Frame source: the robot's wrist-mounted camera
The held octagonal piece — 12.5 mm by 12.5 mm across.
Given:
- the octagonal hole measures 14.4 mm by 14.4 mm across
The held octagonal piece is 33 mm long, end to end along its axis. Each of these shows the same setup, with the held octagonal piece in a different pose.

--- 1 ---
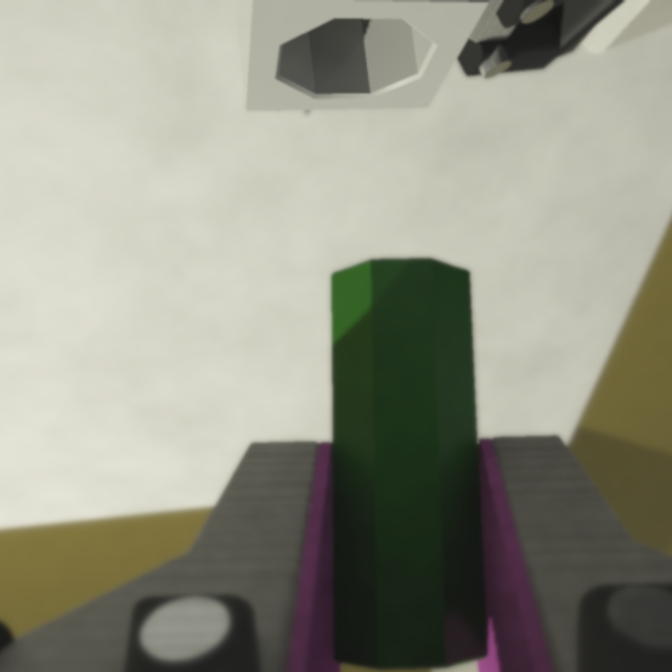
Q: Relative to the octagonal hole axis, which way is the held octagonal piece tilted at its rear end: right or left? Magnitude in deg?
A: Left, 5°
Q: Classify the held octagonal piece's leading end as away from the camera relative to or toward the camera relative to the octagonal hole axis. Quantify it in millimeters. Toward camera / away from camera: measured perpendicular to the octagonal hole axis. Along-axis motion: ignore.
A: Toward, 1.7 mm

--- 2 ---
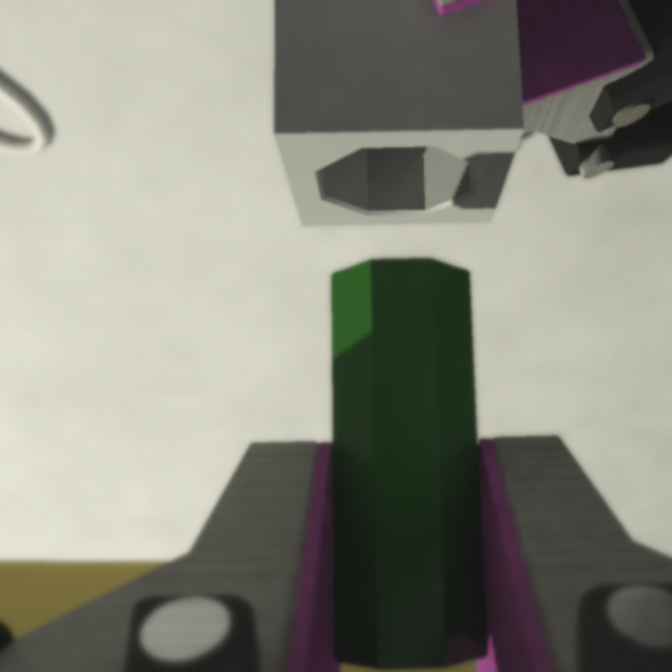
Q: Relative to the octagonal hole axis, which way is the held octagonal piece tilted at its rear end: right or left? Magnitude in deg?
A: 0°
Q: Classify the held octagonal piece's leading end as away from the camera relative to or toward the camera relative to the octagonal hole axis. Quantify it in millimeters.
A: 0.0 mm

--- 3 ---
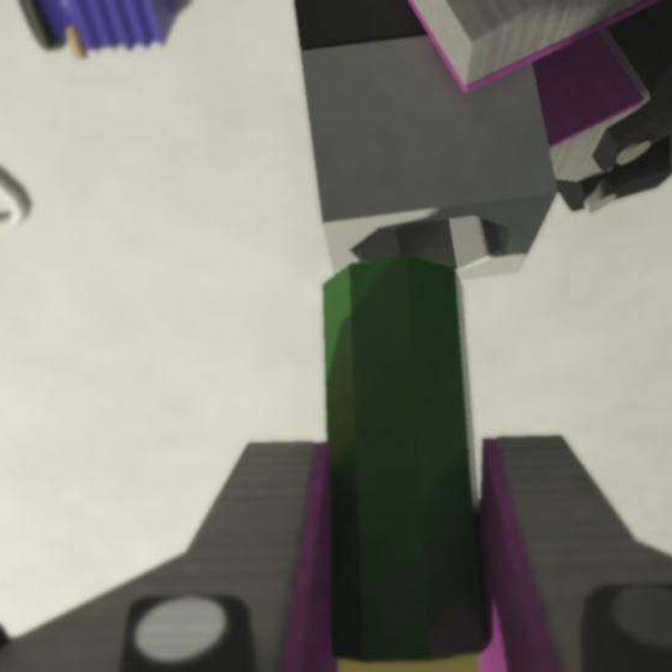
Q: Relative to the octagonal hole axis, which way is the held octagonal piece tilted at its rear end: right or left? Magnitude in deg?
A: Left, 5°
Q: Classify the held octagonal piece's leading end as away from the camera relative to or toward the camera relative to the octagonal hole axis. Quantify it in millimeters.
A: Toward, 2.5 mm

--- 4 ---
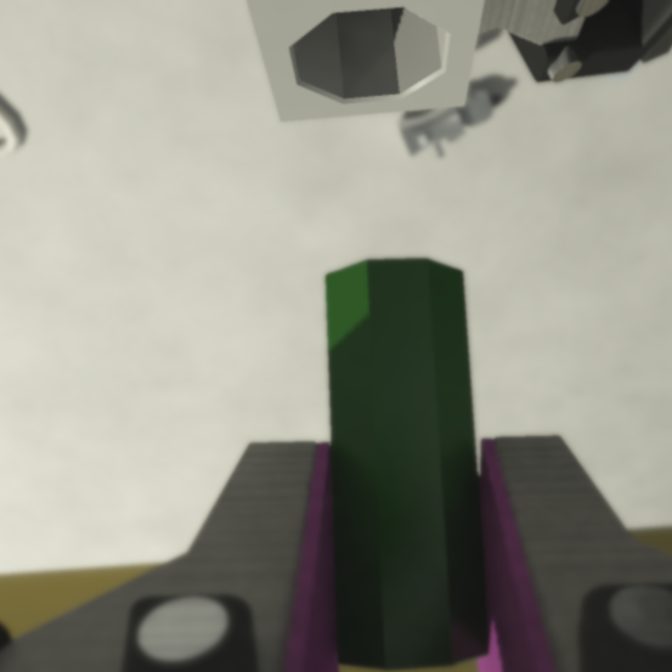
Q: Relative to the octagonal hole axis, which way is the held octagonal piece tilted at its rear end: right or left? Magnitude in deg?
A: Left, 3°
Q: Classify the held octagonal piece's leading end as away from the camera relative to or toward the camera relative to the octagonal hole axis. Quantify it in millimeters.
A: Away, 0.7 mm

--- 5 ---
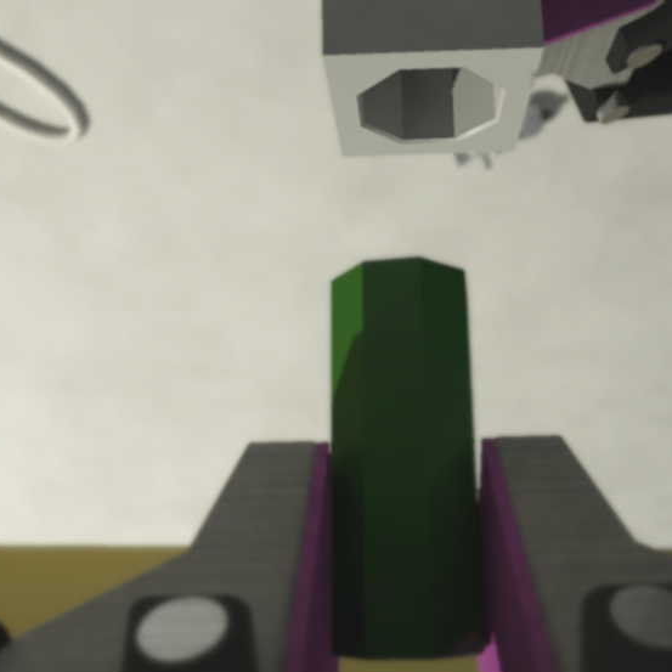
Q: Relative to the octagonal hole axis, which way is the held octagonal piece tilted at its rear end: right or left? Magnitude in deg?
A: 0°
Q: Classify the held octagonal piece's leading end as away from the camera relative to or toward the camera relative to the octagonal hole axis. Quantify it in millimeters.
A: Toward, 4.2 mm

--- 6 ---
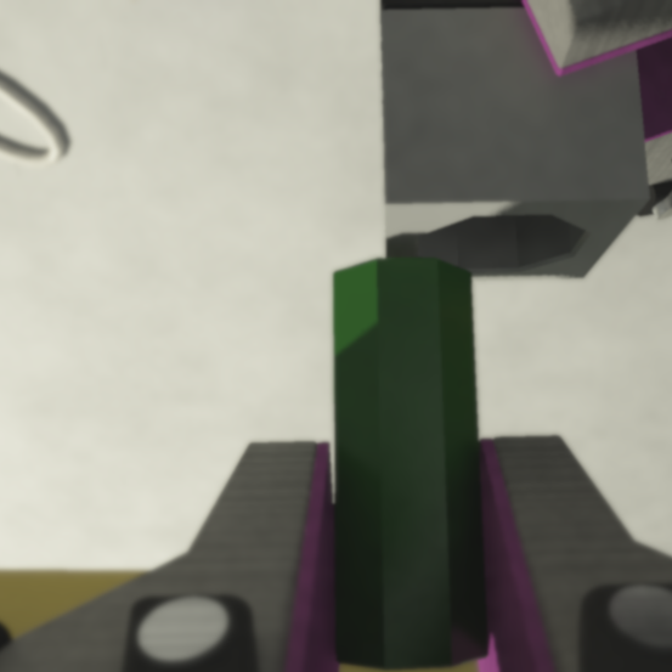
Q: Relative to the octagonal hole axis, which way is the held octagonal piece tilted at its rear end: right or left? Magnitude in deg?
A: 0°
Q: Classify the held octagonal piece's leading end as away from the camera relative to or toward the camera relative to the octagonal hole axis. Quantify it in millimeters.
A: Away, 1.5 mm

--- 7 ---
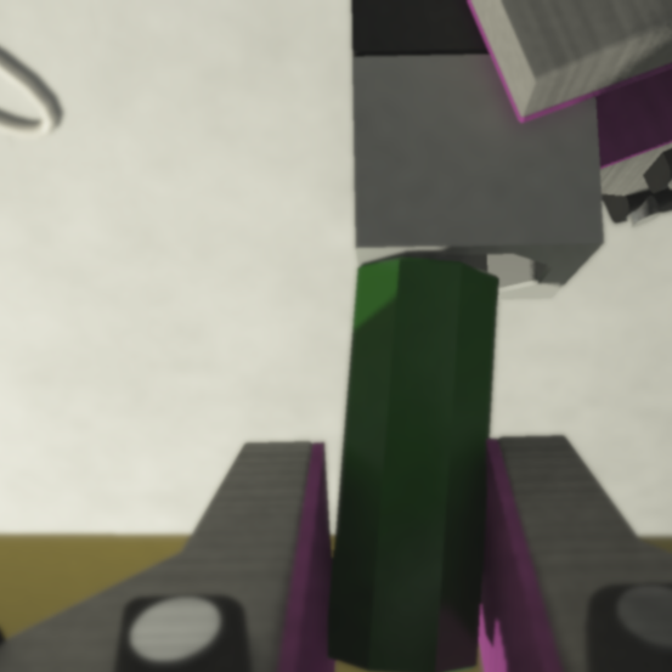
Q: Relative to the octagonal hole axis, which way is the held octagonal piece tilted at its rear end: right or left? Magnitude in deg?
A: Left, 6°
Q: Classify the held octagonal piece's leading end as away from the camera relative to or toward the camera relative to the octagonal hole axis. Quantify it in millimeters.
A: Toward, 3.5 mm

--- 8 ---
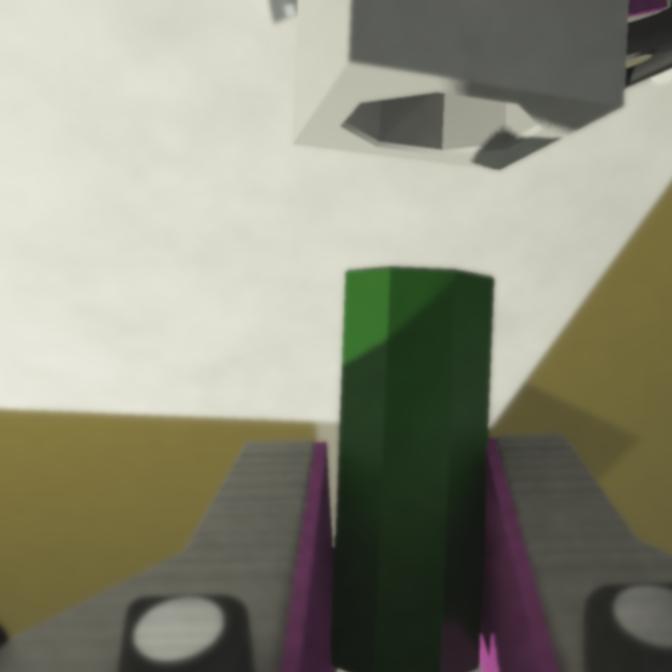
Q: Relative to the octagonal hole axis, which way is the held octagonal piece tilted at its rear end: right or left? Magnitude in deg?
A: 0°
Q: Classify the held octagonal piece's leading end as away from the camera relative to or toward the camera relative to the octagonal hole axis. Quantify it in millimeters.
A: Away, 4.1 mm
